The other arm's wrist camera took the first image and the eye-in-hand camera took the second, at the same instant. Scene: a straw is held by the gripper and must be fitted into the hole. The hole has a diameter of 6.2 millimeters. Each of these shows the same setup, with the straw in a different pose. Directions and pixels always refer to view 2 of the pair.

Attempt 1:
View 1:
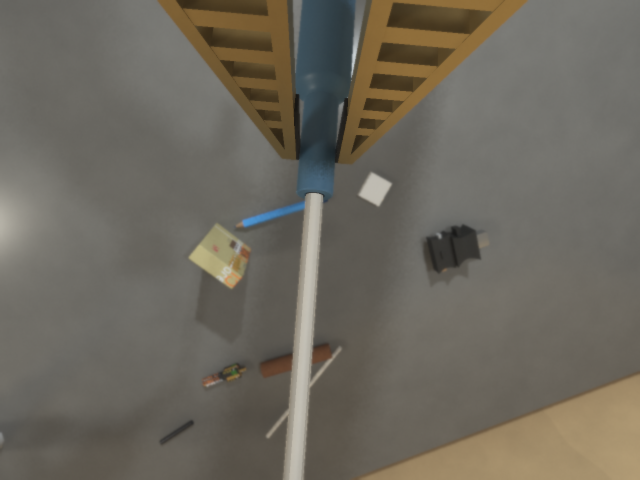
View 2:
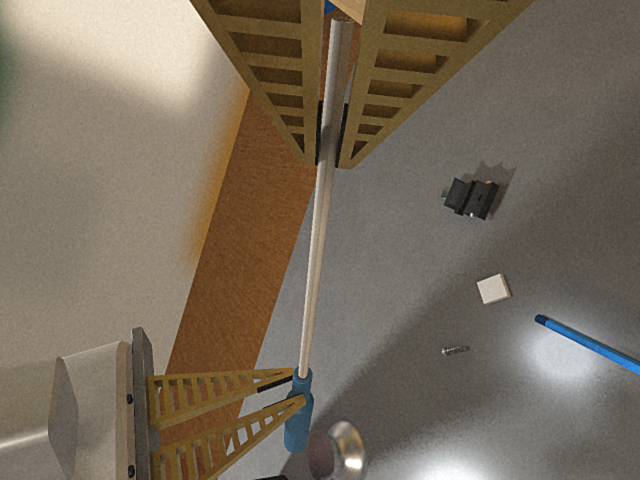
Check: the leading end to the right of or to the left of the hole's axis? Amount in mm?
0 mm
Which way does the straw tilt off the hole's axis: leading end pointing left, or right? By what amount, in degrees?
0°
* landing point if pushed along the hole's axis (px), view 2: (302, 374)

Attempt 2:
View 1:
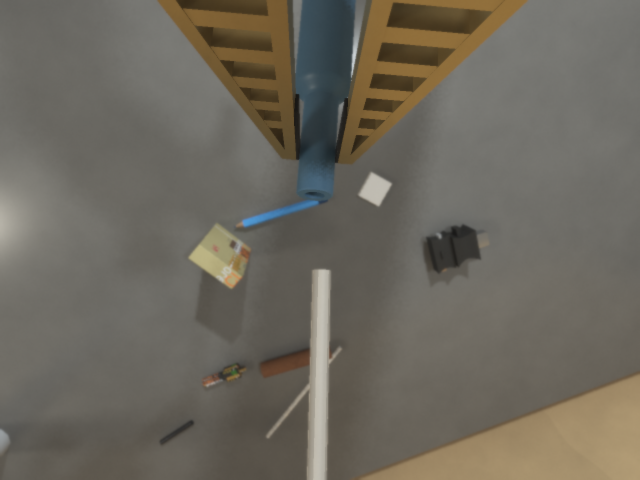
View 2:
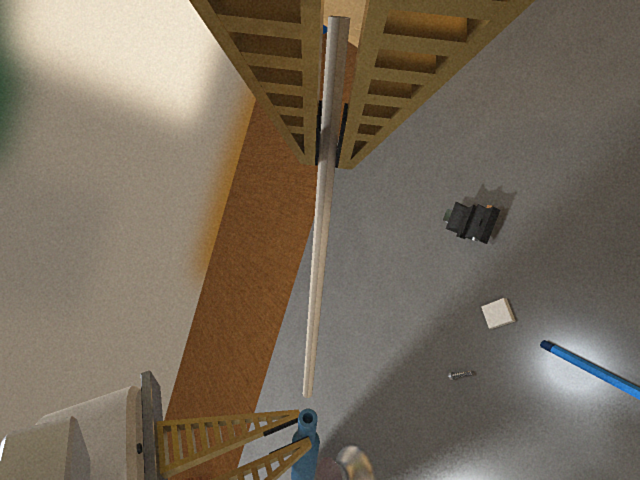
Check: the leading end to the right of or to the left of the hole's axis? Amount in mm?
1 mm left
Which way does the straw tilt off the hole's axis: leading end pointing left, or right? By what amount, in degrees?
0°
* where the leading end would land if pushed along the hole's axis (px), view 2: (306, 411)

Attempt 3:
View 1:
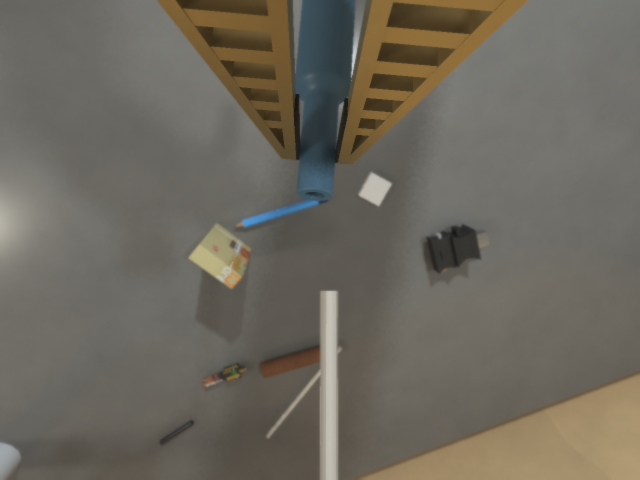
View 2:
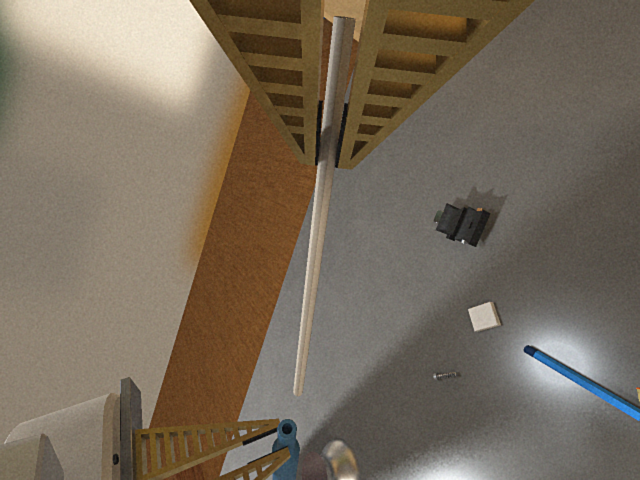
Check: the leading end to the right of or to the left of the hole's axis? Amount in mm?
4 mm right
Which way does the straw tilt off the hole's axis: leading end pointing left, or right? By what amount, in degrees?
1° left
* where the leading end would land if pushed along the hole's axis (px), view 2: (295, 412)

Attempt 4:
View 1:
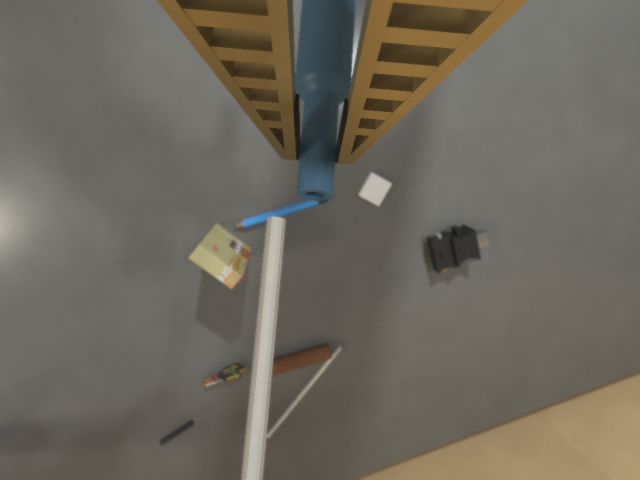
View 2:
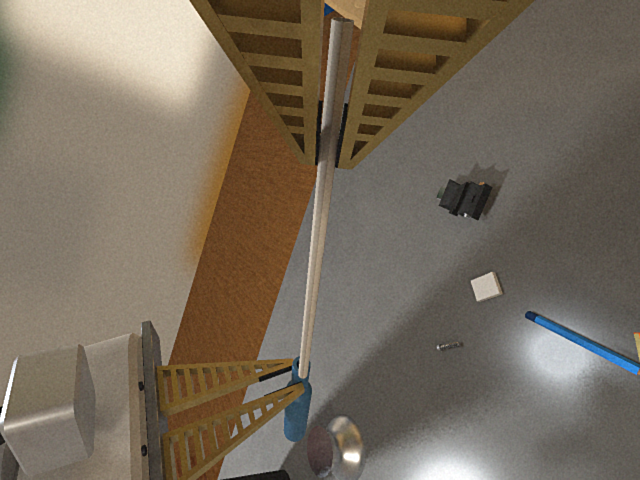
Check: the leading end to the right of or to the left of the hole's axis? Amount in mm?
1 mm right
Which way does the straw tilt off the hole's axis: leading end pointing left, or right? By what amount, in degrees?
0°
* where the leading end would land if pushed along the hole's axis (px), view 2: (302, 381)

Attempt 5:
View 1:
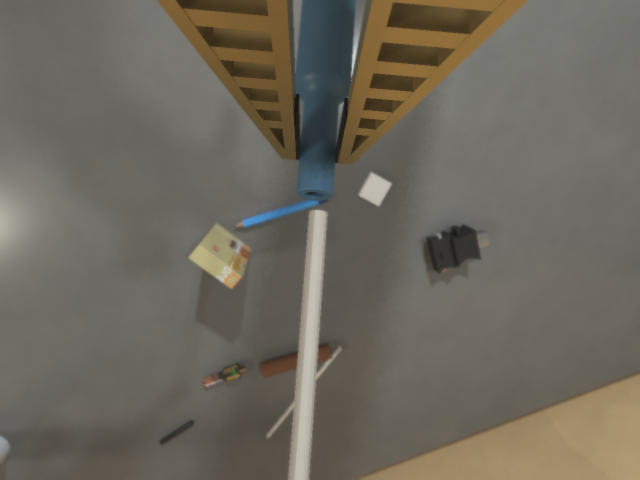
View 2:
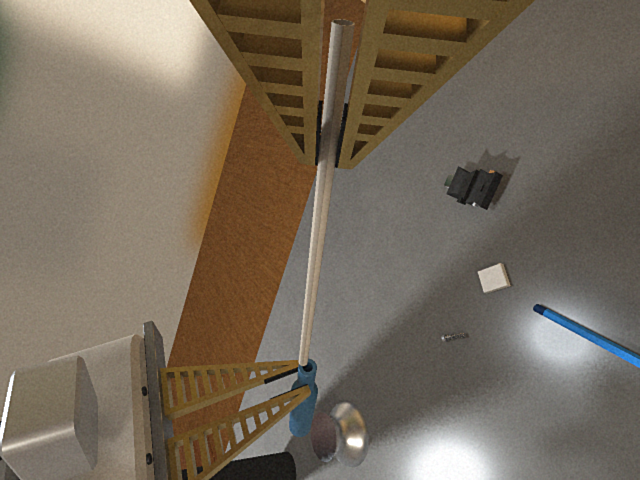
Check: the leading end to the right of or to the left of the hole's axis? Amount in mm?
3 mm left
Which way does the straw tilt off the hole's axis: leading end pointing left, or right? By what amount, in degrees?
0°
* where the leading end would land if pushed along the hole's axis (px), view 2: (302, 366)
